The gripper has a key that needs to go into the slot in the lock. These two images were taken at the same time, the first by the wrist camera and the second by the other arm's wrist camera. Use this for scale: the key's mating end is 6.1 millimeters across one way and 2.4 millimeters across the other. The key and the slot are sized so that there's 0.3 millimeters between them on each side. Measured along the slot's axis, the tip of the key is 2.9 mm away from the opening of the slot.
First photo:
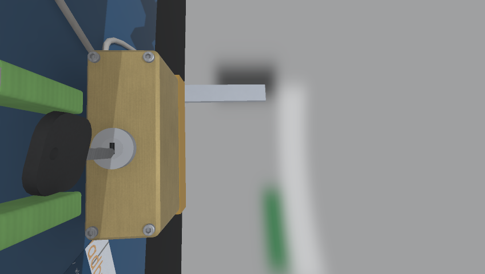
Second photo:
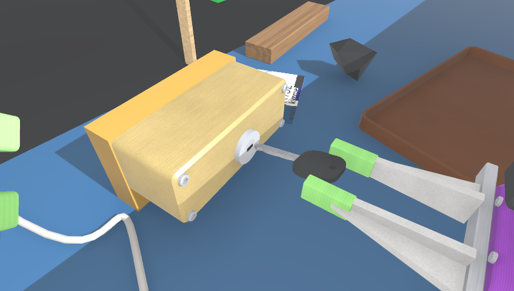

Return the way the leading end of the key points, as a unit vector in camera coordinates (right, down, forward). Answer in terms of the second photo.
[-0.82, -0.26, 0.51]
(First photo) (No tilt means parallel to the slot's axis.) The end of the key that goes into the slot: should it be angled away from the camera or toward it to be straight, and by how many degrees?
Toward the camera, 11°
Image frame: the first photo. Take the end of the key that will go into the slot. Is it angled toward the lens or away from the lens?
Away from the lens
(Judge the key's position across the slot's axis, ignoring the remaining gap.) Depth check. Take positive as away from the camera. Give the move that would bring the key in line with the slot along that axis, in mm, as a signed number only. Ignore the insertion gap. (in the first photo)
+1
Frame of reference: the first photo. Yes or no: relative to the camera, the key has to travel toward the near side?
No
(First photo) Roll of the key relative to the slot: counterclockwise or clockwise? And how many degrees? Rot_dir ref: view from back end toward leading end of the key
Clockwise, 11°
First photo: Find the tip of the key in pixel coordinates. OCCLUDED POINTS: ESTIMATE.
(111, 152)
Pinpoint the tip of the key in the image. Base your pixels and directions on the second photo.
(255, 146)
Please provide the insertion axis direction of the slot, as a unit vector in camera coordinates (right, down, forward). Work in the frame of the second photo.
[-0.84, -0.39, 0.38]
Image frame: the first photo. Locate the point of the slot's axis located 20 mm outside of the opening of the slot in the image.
(87, 148)
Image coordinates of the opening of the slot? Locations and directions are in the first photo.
(112, 148)
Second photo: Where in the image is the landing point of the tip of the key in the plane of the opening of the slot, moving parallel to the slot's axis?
(251, 144)
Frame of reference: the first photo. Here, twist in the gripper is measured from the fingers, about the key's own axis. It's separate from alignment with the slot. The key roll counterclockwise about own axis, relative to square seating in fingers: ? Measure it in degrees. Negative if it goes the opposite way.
-11
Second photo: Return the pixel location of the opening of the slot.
(249, 147)
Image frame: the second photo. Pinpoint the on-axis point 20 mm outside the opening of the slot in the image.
(276, 160)
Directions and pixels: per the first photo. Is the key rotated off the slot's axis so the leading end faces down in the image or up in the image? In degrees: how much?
Down, 1°
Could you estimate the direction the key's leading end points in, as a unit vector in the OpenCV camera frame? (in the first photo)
[-0.25, 0.07, 0.97]
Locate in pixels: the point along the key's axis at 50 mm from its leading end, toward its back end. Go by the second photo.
(326, 168)
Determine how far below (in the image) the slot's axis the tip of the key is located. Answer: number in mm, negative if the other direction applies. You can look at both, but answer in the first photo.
2
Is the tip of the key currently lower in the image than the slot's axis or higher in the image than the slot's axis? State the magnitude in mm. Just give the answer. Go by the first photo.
Lower, 2 mm
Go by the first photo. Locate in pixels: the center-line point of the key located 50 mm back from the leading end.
(54, 152)
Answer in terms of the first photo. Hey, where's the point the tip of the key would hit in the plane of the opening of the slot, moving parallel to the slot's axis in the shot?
(114, 152)
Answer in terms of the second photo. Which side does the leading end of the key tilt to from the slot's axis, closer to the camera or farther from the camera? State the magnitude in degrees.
Farther, 9°
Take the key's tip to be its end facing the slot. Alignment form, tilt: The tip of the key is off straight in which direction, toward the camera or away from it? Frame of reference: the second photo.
The tip is off straight by 9° away from the camera.
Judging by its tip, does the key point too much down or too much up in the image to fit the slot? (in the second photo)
down
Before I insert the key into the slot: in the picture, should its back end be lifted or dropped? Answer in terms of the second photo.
Dropped
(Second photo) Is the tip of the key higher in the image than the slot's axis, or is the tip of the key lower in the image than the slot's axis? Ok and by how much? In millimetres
Higher, 3 mm
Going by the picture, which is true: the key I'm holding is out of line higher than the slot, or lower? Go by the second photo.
higher
